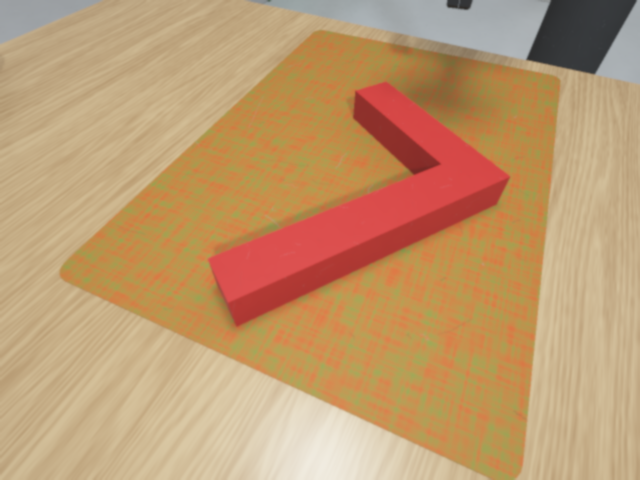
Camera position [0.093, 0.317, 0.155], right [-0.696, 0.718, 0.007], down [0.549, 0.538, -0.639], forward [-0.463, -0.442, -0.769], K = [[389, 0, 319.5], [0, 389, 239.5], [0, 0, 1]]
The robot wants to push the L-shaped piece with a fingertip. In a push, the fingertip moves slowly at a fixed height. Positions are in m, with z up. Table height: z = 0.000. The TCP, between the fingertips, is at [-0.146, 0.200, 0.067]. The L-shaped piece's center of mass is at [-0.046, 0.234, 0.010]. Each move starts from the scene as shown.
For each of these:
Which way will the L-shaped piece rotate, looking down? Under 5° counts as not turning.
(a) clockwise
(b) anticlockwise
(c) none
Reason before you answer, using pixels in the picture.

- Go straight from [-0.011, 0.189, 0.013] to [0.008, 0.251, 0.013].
Center of mass: [386, 188]
Path: [283, 176] to [345, 259]
Looking along the push, its line passes 0.046 m right of the center of mass.
Pushing on the right turns it counterclockwise.
Answer: b

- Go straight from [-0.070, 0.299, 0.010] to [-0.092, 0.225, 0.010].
Center of mass: [386, 188]
Path: [519, 227] to [421, 144]
Looking along the push, its line passes 0.042 m right of the center of mass.
Pushing on the right turns it counterclockwise.
Answer: b

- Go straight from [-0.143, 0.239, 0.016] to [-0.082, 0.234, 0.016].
Center of mass: [386, 188]
Path: [486, 112] to [426, 151]
Looking along the push, its line passes 0.003 m right of the center of mass.
That leaves almost no lever to turn it.
Answer: c

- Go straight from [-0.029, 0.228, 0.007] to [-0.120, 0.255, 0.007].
Center of mass: [386, 188]
Path: [357, 202] to [487, 149]
Looking along the push, its line passes 0.001 m left of the center of mass.
That leaves almost no lever to turn it.
Answer: c

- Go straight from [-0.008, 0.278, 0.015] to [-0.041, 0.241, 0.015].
Center of mass: [386, 188]
Path: [413, 270] to [392, 193]
Looking along the push, its line passes 0.001 m right of the center of mass.
That leaves almost no lever to turn it.
Answer: c
